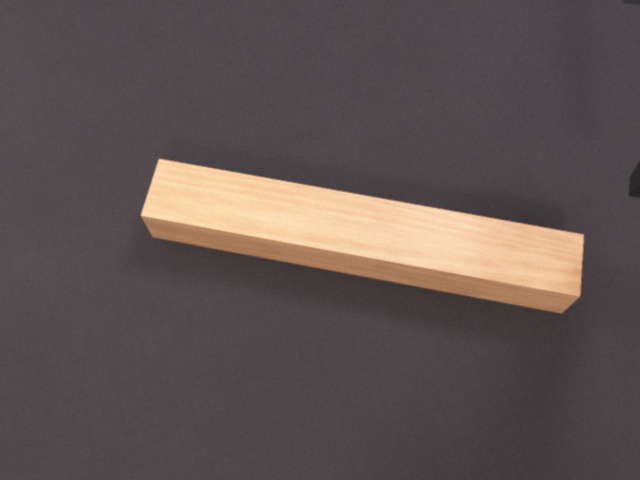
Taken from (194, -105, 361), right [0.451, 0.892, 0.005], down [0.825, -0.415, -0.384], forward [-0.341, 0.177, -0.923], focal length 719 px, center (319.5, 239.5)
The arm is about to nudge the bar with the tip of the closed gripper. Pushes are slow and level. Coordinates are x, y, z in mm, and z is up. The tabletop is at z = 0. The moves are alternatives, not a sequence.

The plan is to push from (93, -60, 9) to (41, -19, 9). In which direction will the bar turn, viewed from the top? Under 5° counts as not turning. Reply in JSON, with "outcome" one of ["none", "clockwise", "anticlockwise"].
{"outcome": "clockwise"}

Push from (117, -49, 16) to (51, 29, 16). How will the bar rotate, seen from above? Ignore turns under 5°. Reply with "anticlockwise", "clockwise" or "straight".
anticlockwise

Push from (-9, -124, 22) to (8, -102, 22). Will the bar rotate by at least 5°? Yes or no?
No

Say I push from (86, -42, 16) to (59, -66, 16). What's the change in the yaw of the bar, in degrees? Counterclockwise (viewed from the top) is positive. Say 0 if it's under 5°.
0

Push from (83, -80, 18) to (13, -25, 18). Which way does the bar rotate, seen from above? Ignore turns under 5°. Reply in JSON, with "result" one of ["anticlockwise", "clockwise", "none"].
{"result": "clockwise"}

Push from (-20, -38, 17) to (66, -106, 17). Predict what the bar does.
It slides, and turns counterclockwise by about 30° (seen from above).

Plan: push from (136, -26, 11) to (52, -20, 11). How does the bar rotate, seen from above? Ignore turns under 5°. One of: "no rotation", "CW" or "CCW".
no rotation
